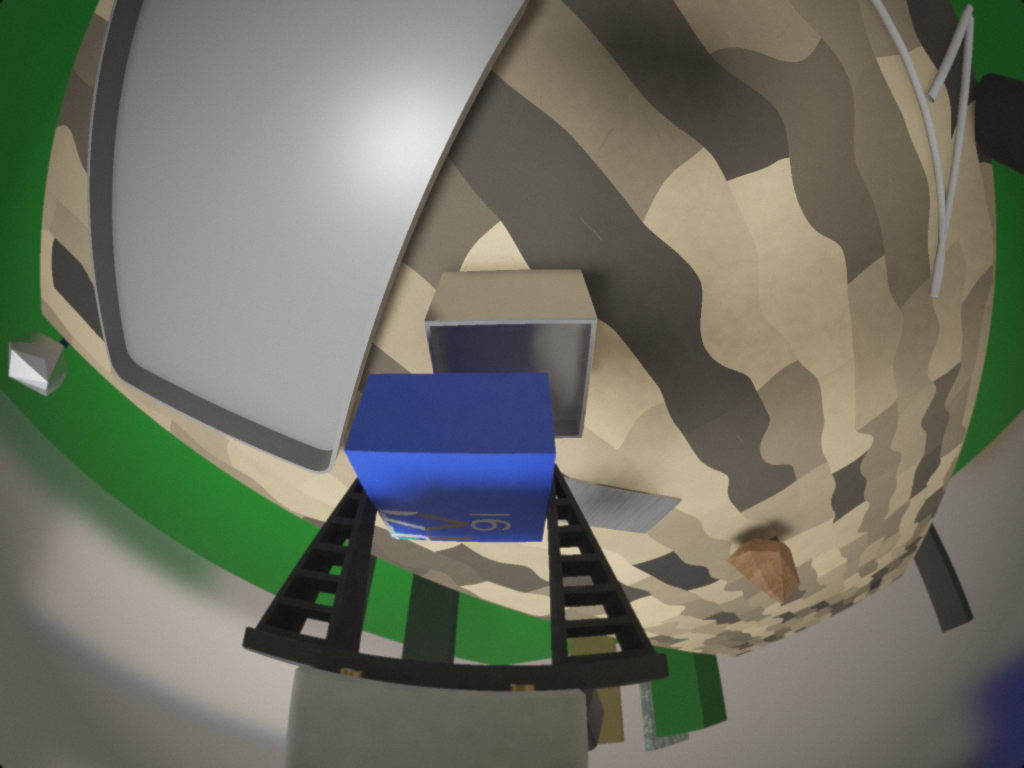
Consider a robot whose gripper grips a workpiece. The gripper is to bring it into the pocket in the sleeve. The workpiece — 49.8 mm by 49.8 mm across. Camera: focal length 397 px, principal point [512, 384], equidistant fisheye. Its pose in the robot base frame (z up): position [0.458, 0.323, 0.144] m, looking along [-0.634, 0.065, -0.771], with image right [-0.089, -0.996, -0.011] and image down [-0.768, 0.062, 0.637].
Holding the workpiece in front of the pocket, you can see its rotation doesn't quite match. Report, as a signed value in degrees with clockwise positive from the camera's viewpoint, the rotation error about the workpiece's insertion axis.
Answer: +2 degrees
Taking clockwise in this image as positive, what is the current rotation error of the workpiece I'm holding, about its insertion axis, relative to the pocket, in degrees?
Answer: +2°
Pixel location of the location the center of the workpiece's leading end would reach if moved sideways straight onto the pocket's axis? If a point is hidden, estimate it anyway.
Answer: [511, 427]
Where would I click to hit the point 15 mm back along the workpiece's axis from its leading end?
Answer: [460, 470]
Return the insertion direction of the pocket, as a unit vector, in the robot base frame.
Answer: [0.00, 0.00, -1.00]
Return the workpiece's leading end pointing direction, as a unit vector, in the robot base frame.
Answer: [0.08, 0.01, -1.00]
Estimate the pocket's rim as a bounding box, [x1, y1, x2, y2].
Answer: [429, 323, 591, 437]
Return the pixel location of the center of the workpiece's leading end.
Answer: [464, 430]
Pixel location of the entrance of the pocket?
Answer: [512, 387]
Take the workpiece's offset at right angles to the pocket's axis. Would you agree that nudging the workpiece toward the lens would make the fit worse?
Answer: No
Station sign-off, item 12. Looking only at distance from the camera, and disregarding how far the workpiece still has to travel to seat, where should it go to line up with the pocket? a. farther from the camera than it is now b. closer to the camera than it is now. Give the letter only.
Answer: b
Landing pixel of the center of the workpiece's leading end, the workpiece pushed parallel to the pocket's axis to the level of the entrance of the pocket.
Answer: [469, 390]
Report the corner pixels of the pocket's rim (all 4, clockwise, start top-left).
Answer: [429, 326], [591, 323], [578, 435], [449, 437]
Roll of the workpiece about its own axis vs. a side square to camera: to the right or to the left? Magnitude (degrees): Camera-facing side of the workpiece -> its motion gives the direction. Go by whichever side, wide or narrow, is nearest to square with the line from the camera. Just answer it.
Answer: 9° left
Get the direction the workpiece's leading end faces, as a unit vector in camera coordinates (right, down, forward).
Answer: [-0.01, -0.69, 0.72]
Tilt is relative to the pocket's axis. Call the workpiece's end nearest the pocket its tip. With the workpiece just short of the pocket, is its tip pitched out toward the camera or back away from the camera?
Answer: Out toward the camera
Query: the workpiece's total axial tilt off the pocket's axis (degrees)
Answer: 5
